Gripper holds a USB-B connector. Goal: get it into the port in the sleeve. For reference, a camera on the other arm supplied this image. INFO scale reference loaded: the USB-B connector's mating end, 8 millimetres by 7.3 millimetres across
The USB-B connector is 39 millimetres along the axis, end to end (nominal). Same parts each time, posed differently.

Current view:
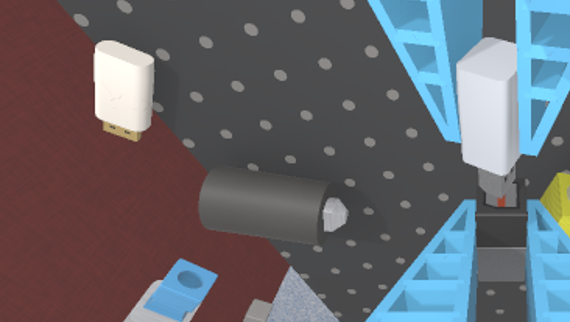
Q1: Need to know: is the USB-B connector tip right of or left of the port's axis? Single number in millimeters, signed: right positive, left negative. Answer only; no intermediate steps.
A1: -1.3

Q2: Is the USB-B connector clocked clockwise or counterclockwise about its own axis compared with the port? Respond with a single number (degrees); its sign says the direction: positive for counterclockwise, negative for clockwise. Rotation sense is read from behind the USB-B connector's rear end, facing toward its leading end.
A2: -27.2

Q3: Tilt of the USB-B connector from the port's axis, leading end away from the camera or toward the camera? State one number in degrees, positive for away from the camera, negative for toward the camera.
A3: 4.5

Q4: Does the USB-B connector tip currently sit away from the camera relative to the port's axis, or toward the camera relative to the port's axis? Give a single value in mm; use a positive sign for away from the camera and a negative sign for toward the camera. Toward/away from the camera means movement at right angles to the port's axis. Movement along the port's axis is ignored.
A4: 2.7
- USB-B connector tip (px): [496, 184]

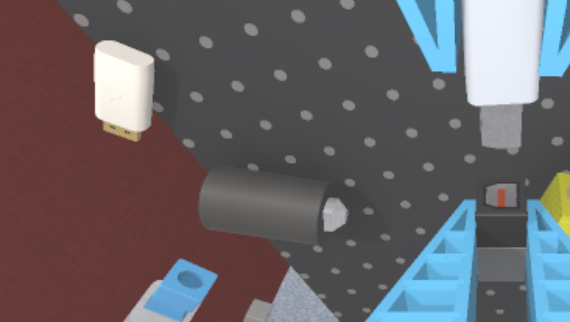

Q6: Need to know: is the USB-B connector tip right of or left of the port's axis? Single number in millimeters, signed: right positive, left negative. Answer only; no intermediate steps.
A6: -0.4

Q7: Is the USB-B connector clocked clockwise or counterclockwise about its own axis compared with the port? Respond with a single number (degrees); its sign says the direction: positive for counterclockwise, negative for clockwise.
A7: 6.2

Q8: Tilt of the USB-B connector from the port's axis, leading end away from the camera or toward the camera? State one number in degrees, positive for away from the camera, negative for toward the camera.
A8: 0.1

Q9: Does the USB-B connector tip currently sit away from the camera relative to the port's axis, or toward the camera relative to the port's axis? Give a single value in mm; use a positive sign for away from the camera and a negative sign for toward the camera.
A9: -13.0
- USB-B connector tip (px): [499, 136]

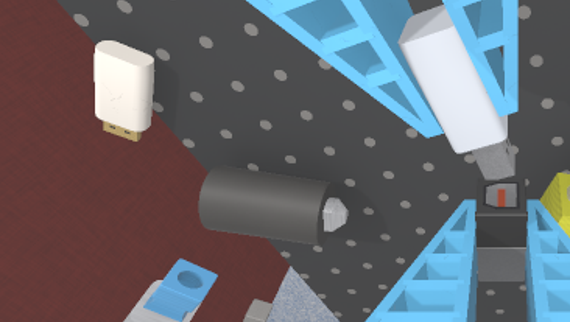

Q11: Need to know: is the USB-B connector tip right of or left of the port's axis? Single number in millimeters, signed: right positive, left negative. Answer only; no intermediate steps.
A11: -0.2

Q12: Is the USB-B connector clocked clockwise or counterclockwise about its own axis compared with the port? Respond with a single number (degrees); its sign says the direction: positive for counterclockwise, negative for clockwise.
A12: 0.0

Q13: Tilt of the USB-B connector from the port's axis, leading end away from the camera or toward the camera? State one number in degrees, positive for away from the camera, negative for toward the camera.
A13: -1.6

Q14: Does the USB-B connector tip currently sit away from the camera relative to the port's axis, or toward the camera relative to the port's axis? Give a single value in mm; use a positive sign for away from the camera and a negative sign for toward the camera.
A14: -3.5
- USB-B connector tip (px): [500, 168]

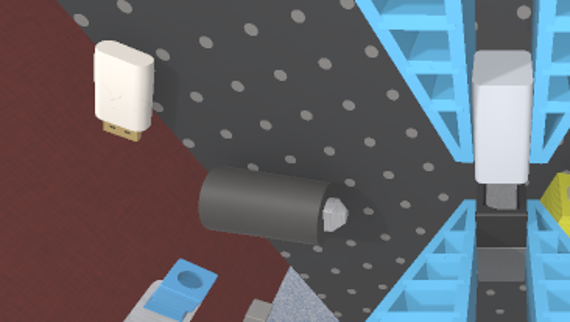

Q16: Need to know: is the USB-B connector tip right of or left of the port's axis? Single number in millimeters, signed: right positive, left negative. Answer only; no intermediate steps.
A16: 0.0

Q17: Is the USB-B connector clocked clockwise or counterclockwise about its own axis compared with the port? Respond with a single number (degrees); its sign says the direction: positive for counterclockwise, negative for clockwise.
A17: -0.2

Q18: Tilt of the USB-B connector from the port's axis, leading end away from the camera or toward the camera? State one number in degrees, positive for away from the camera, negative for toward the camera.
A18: 1.3

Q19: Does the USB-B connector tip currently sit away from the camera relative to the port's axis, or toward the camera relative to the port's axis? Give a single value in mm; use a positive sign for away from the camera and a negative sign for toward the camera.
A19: -1.4
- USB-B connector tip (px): [501, 198]

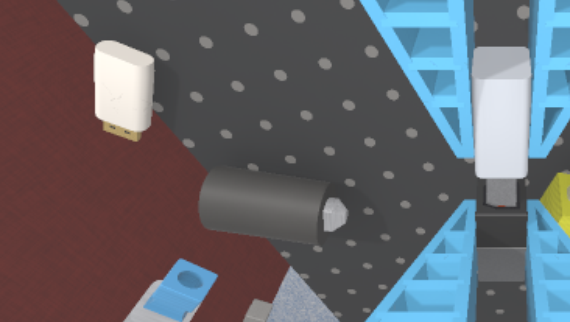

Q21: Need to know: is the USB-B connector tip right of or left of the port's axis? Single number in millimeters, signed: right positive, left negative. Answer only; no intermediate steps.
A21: 0.0

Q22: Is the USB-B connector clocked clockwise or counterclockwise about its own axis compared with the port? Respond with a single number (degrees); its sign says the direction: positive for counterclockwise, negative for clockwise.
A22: 0.0

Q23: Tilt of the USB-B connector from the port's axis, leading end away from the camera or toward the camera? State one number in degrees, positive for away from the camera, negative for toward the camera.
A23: 0.0

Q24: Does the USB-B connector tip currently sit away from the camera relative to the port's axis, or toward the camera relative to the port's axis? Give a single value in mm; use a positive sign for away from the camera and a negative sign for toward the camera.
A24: 0.0
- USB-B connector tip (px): [501, 194]

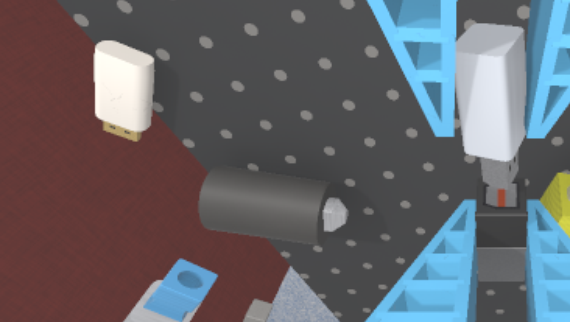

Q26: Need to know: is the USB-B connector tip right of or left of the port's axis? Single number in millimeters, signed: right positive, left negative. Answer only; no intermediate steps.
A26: -0.3

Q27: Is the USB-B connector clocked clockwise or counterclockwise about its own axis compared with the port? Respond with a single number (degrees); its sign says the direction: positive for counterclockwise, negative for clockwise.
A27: -20.8

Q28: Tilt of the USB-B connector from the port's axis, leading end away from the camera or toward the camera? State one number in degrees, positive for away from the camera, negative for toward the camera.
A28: -0.3

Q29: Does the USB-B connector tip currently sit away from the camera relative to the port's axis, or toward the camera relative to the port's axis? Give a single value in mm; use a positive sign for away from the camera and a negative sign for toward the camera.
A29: 2.1
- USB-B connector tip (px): [500, 177]

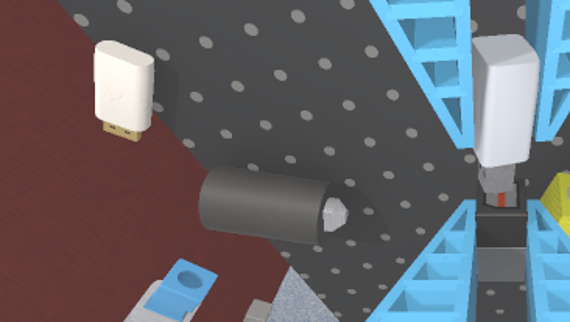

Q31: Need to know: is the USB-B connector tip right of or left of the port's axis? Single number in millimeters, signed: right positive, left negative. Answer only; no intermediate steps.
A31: -1.8

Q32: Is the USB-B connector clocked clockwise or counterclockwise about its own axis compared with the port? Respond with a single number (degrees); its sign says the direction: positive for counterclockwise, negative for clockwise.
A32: 19.6

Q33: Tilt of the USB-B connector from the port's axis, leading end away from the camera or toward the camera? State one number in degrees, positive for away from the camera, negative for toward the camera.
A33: -1.1

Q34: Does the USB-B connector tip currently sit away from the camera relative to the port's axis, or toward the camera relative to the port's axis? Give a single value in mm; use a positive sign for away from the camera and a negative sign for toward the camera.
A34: 3.3
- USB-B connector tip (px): [494, 183]

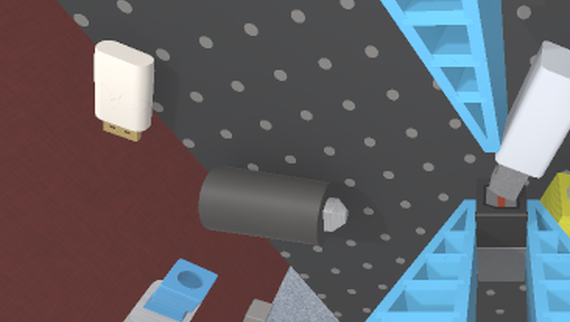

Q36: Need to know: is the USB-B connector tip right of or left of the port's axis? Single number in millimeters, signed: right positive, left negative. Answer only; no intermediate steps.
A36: 0.4

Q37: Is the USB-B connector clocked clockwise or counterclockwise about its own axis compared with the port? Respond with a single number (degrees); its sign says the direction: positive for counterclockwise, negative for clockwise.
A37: -7.4

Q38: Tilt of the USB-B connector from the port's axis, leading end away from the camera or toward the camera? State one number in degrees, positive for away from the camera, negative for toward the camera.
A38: -0.3

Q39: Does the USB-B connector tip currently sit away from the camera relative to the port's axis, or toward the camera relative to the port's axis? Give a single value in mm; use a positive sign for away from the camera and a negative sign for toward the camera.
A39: 1.5
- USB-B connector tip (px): [502, 187]
